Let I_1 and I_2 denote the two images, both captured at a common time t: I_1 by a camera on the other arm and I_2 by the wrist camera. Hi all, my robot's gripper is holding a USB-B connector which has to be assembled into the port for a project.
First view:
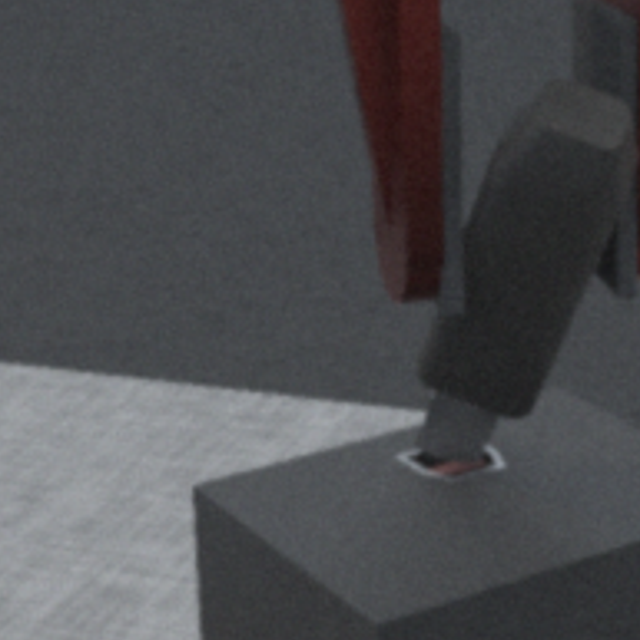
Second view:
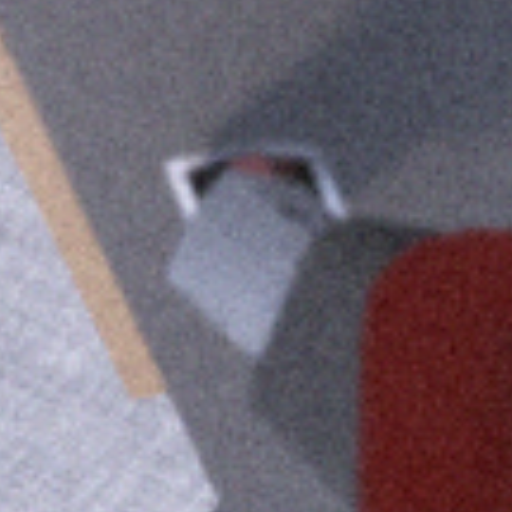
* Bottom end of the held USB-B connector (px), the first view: (453, 433)
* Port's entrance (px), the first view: (455, 459)
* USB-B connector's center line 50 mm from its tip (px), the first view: (580, 122)
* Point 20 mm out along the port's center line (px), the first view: (451, 286)
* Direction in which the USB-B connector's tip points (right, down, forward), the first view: [-0.20, 0.70, 0.69]
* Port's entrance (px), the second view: (262, 207)
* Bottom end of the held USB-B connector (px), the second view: (238, 229)
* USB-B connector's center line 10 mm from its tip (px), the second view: (329, 306)
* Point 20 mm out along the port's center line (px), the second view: (256, 433)
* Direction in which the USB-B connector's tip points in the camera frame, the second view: [-0.53, -0.48, 0.70]
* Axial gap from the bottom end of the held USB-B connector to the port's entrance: 2.5 mm
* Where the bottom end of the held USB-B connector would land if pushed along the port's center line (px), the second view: (239, 204)
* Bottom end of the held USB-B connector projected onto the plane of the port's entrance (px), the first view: (454, 454)

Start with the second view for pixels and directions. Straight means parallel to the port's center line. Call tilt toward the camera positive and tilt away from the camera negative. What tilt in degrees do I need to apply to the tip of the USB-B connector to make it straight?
+8°

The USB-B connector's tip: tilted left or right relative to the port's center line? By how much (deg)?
Left, 32°

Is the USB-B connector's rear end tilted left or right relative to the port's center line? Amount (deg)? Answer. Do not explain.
Right, 32°

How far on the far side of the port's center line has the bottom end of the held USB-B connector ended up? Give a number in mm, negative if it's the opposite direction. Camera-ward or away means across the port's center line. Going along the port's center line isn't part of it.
-0.2

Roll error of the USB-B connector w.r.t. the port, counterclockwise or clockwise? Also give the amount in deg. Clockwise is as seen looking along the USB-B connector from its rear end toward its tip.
Counterclockwise, 44°

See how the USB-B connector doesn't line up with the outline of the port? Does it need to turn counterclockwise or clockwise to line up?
clockwise

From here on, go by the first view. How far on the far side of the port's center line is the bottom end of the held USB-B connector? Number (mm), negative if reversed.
1.4

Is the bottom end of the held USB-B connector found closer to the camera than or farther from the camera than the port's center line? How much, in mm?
Farther, 1.4 mm

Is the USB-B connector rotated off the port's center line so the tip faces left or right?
Left

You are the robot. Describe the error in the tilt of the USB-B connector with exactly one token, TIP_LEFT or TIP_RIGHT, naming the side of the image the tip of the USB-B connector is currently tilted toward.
TIP_LEFT
